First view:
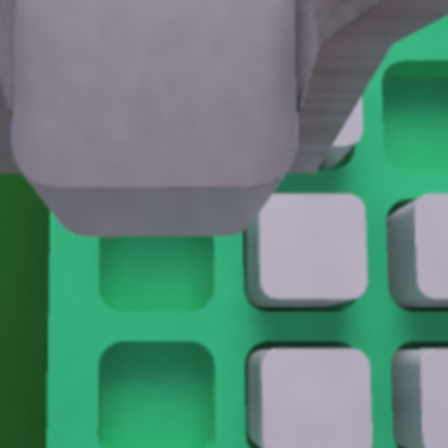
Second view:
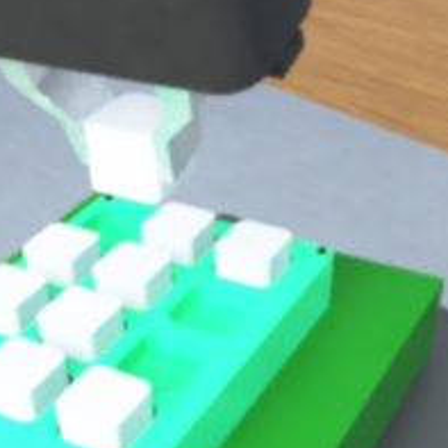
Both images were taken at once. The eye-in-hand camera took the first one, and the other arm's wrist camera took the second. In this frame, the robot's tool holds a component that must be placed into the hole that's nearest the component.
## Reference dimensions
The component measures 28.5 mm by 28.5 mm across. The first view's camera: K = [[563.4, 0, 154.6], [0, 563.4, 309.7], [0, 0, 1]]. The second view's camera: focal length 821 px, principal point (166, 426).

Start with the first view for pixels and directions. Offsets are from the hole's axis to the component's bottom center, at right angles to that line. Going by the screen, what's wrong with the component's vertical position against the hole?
It's high
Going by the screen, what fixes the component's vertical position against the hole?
Bring it lower
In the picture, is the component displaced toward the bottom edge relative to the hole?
No
